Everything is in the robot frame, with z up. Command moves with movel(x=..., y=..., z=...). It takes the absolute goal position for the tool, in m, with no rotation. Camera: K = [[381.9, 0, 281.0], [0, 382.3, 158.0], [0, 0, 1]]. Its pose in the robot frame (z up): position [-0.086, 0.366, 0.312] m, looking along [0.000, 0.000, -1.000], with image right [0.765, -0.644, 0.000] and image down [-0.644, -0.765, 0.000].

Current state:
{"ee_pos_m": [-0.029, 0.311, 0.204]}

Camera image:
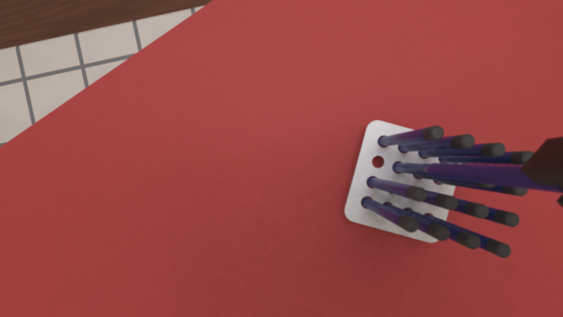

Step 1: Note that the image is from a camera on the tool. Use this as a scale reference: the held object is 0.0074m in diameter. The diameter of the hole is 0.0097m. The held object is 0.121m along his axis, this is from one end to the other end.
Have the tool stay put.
movel(x=-0.029, y=0.311, z=0.204)
